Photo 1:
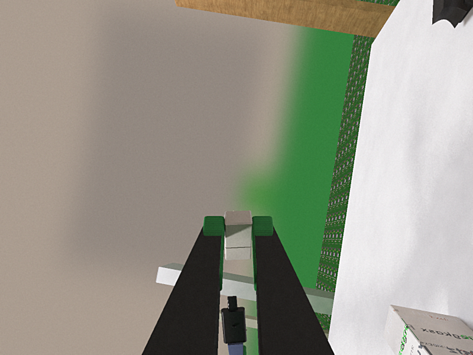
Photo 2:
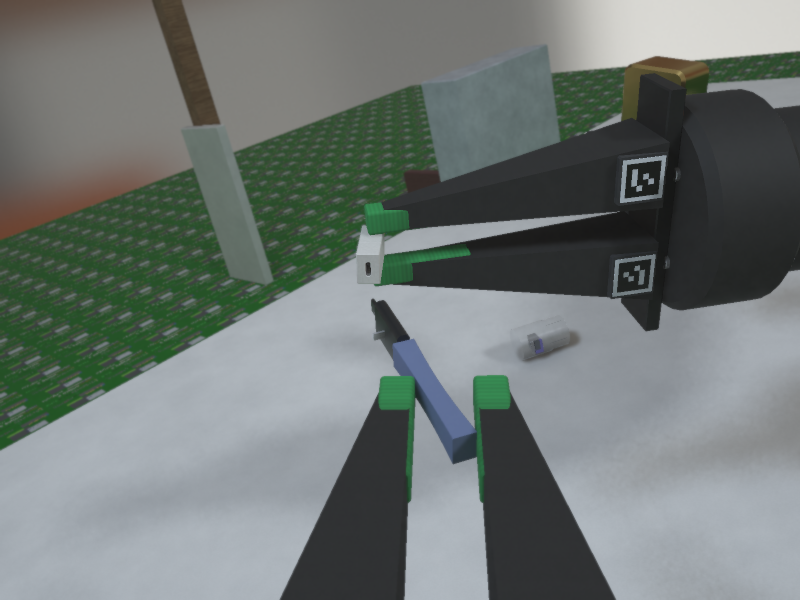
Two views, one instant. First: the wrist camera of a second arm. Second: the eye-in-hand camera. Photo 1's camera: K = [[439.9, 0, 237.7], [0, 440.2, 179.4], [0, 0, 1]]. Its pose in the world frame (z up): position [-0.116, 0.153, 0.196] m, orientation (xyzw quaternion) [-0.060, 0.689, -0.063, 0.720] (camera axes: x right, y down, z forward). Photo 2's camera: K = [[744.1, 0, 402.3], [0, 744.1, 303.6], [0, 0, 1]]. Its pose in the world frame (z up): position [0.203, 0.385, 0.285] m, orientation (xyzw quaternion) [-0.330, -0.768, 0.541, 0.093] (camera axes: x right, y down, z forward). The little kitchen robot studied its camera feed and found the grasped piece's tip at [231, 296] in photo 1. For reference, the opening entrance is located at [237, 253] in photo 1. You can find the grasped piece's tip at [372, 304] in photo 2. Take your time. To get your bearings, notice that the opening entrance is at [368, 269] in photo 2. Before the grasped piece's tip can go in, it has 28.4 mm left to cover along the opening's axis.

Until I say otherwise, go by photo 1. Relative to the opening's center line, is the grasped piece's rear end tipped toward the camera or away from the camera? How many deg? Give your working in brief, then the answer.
Tip at [231, 296]
30 mm back along its center line: [235, 347]
If it were straight, that would be at [231, 328]
The difference has a component of 20.6 px toward the camera
At about 1.78 px/mm, that's 20.6 / 1.78 = 11.6 mm
Its rear end leans asin(11.6 / 30) = 23° that way, so its tip points away from the camera
=> Toward, 23°
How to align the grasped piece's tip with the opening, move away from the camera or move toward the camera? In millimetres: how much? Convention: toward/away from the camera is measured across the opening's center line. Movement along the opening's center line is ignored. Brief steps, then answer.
Photo 1: tip at [231, 296], opening at [237, 253]
Photo 2: tip at [372, 304], opening at [368, 269]
Let g be the gap along the axis, d the offset away from photo 1's camera, and s the offset to the right in photo 1
s ≈ -2.4 mm
In photo 1 it looks 21.0 mm out along the axis: 0.63 g - 0.78 d - 0.01 s = 21.0
In photo 2 it looks 3.3 mm across the axis (right is positive): -0.97 d + 0.26 s = 3.3
Solving: g = 28.3 mm, d = -4.0 mm
=> Away, 4.0 mm
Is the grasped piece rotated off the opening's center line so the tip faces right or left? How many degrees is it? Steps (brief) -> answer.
Tip at [231, 296]
30 mm back along its center line: [235, 347]
If it were straight, that would be at [231, 328]
The difference has a component of 4.3 px right
At about 1.91 px/mm, that's 4.3 / 1.91 = 2.3 mm
Its rear end leans asin(2.3 / 30) = 4° that way, so its tip points left
=> Left, 4°
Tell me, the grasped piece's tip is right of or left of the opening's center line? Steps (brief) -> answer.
Tip at [231, 296], opening at [237, 253]
Gap along the axis ≈ 28.4 mm
Pushed straight in, it lands at [232, 260]
Its miss has a component of 5.3 px left
Scale that way ≈ 2.22 px/mm
Offset = 5.3 / 2.22 = 2.4 mm
=> Left
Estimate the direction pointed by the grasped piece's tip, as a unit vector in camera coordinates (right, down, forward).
[-0.06, -0.95, -0.32]
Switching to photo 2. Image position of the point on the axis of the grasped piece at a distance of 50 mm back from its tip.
[438, 407]
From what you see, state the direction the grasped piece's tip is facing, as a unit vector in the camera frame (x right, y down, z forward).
[-0.35, -0.50, 0.79]
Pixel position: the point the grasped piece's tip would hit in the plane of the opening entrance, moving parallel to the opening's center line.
[379, 262]
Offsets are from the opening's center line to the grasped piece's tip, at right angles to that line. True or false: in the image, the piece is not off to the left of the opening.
True
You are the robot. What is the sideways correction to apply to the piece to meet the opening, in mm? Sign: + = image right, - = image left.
-3.3 mm
